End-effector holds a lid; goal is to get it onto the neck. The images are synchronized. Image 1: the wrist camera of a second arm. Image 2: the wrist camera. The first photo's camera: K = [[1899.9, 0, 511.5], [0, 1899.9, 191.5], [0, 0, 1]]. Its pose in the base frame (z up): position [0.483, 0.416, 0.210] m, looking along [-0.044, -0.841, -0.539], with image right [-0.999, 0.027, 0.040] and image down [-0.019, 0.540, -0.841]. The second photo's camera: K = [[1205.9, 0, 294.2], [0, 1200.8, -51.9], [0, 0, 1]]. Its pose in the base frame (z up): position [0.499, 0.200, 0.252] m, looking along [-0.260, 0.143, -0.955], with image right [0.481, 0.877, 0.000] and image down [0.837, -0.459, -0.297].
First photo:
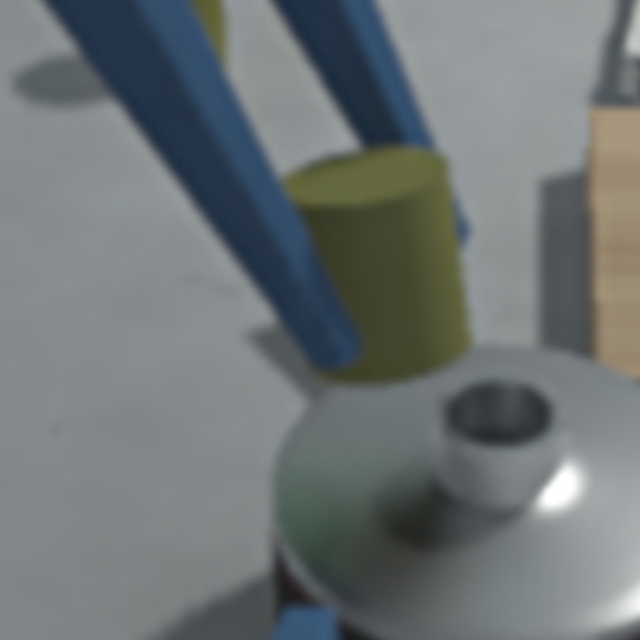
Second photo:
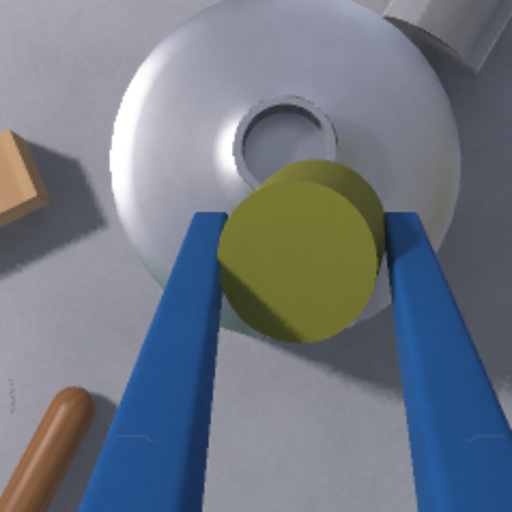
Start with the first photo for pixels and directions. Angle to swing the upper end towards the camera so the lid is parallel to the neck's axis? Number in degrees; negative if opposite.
+13

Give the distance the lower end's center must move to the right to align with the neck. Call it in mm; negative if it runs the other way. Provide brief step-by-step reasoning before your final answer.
Lower end at x=390, y=351, neck at x=500, y=413
Gap along the axis ≈ 8.5 mm
Pushed straight on, it lands at x=389, y=400
Its miss has a component of 111.1 px to the left
Scale that way ≈ 7.25 px/mm
Offset = 111.1 / 7.25 = 15.3 mm
Answer: +15.3

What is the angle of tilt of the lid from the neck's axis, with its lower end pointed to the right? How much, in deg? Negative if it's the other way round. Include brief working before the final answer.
Lower end at x=390, y=351
20 mm back along its center line: x=369, y=214
If it were straight, that would be at x=390, y=229
The difference has a component of 23.1 px to the left
At about 7.62 px/mm, that's 23.1 / 7.62 = 3.0 mm
Its upper end leans asin(3.0 / 20) = 9° that way, so its lower end points to the right
Answer: +9

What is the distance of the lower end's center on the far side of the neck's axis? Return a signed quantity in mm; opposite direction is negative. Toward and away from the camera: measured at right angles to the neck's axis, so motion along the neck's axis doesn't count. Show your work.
Lower end at x=390, y=351, neck at x=500, y=413
Gap along the axis ≈ 8.5 mm
Pushed straight on, it lands at x=389, y=400
Its miss has a component of 10.1 px further from the camera
Scale that way ≈ 4.6 px/mm
Offset = 10.1 / 4.6 = 2.2 mm
Answer: +2.2
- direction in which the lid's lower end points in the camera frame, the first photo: [0.12, 0.94, 0.33]
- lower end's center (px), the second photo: x=317, y=229
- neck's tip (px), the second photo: x=285, y=147
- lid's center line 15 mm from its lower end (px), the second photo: x=305, y=247
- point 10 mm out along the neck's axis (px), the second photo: x=284, y=138
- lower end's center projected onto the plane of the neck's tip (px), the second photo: x=316, y=233
